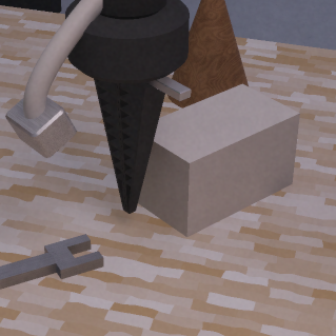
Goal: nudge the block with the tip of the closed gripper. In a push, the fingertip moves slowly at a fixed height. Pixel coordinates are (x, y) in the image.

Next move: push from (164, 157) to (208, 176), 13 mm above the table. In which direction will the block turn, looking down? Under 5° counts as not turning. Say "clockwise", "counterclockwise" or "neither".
neither
